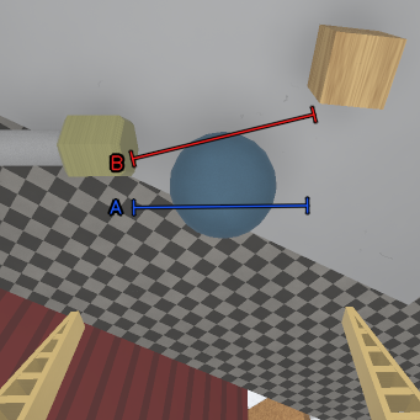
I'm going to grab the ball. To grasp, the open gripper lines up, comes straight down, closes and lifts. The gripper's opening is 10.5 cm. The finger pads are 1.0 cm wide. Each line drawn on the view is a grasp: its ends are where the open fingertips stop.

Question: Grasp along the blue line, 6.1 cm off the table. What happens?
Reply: It slips out of the fingers as they lift.
